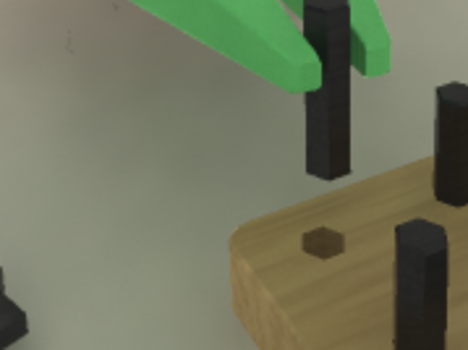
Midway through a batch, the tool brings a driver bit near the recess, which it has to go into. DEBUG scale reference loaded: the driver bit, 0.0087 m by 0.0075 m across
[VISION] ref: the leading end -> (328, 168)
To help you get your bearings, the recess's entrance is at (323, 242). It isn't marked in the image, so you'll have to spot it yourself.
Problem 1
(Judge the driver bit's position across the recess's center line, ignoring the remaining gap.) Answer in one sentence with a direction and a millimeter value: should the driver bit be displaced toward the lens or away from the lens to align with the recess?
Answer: It should be displaced 2 mm away from the lens.

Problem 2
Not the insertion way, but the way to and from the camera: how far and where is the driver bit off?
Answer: 2 mm too close to the camera

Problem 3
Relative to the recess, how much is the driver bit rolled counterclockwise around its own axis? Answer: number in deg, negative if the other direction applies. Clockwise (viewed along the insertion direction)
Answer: 0

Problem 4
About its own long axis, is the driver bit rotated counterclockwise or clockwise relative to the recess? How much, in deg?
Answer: 0°

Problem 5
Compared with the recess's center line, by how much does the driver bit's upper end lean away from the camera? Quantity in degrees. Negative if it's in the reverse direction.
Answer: 0

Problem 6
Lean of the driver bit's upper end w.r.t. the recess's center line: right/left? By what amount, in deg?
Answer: 0°

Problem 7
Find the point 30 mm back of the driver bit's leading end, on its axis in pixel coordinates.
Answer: (326, 11)

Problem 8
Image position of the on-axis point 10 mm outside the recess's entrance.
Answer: (322, 195)

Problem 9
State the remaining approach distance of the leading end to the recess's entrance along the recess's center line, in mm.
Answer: 17 mm

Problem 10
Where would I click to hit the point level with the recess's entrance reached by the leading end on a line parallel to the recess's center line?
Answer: (328, 252)

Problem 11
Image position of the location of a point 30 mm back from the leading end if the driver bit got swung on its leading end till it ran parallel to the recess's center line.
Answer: (327, 11)
